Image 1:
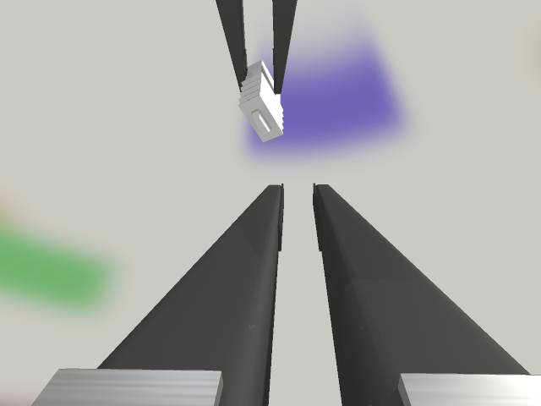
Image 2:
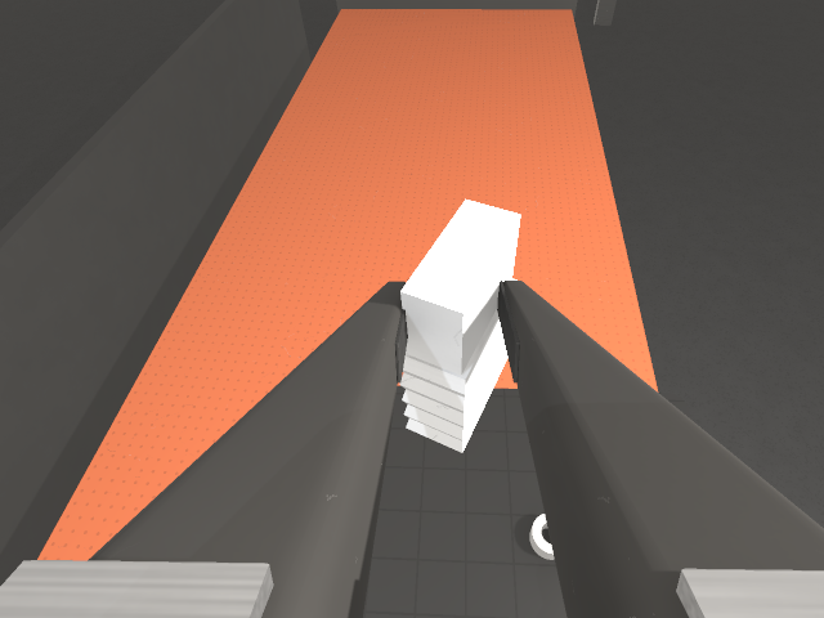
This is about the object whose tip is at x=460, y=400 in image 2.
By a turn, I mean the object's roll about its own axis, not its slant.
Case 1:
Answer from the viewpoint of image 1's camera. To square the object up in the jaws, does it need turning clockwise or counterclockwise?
Clockwise
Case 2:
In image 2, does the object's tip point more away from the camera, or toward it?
Away
